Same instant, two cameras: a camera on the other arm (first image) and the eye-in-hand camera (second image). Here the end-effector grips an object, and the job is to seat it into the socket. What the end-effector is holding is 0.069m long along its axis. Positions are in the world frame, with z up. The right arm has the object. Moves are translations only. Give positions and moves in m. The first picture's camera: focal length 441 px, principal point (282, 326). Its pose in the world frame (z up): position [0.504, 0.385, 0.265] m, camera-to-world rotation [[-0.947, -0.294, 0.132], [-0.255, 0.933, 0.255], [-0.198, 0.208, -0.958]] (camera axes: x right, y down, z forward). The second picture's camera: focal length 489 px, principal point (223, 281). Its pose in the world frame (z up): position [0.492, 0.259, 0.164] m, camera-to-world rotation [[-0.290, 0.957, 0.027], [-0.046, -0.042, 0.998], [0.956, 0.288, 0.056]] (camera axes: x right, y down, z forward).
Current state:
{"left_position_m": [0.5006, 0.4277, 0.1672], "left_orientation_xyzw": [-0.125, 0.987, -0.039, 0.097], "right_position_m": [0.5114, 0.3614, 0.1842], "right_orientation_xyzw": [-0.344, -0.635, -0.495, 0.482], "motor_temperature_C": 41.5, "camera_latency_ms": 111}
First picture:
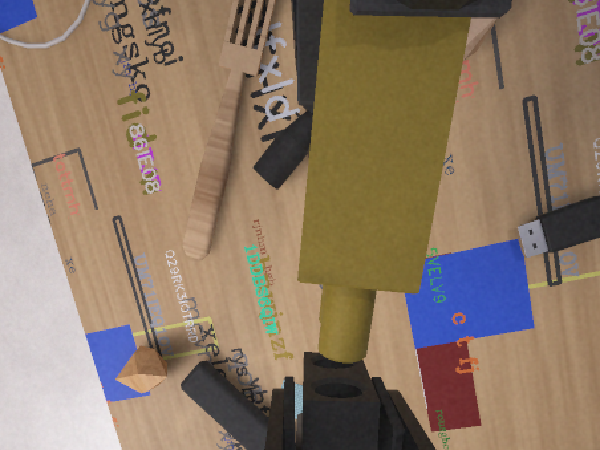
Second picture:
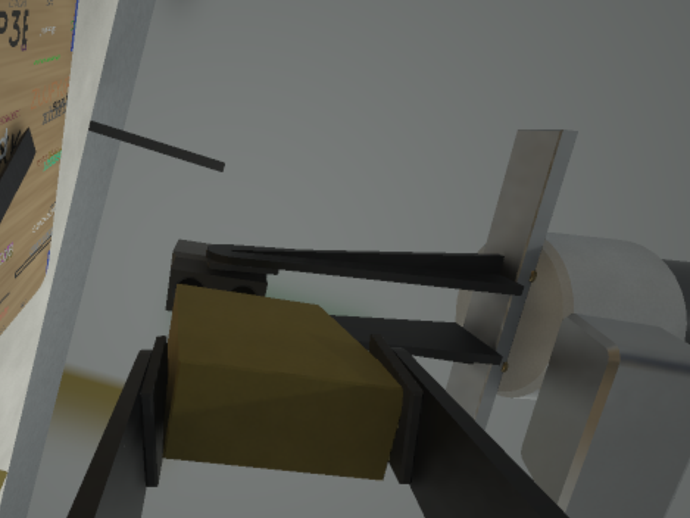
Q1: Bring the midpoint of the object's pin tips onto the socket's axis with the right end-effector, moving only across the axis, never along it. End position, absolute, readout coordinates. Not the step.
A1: [0.5125, 0.3616, 0.1778]

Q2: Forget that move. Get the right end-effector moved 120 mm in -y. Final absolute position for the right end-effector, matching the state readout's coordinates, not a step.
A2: [0.5114, 0.2414, 0.1842]
